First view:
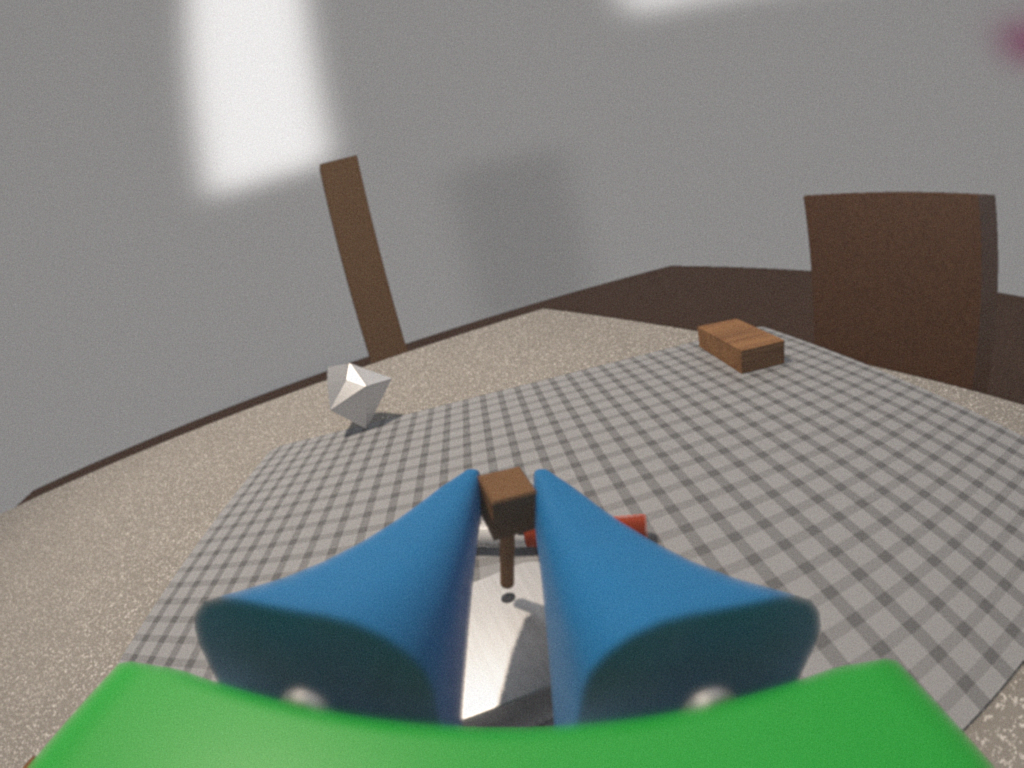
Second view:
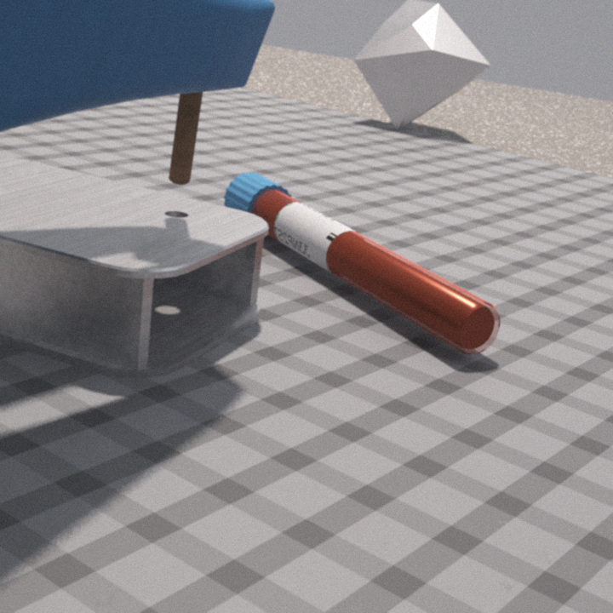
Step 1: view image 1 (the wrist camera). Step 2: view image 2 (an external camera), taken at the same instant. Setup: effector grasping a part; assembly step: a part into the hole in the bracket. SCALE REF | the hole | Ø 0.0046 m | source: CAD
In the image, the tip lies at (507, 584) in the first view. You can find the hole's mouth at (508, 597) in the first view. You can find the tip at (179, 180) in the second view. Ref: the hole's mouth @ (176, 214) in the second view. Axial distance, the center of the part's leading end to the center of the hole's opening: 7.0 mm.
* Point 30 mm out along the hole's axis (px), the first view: (482, 522)
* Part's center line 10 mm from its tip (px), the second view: (185, 132)
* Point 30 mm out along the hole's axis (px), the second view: (189, 55)
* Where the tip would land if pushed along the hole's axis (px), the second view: (176, 216)
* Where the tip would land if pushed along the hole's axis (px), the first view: (512, 599)

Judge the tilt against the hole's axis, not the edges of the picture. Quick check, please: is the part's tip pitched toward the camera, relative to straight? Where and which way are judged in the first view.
No

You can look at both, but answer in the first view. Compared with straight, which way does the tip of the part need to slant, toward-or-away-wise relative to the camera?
Toward the camera

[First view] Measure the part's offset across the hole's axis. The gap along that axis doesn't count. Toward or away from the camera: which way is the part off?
Toward the camera

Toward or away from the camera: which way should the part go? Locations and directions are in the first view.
Away from the camera

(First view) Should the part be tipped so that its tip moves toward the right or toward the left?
Its tip should move toward the right.

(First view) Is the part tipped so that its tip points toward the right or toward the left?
Its tip points toward the left.
